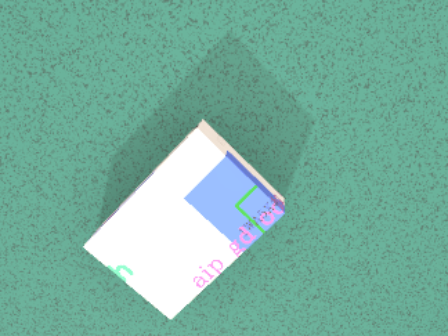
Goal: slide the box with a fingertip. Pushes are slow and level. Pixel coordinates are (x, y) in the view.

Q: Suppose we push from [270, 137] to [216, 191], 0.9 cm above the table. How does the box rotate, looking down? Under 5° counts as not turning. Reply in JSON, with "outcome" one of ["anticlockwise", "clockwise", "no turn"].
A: {"outcome": "no turn"}
